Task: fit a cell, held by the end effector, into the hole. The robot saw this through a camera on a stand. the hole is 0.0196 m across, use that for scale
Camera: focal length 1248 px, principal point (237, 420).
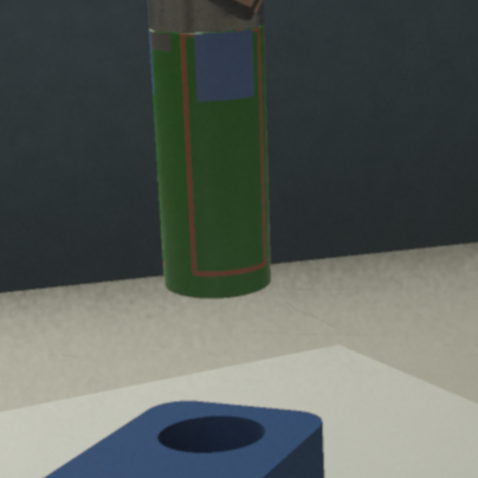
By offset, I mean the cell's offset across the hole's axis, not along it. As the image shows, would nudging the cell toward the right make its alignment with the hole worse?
Yes
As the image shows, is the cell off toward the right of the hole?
Yes
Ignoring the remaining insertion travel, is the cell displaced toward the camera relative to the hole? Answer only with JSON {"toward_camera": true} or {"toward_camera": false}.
{"toward_camera": true}
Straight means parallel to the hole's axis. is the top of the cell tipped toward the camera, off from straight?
yes
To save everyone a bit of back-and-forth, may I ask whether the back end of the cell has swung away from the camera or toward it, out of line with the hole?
Toward
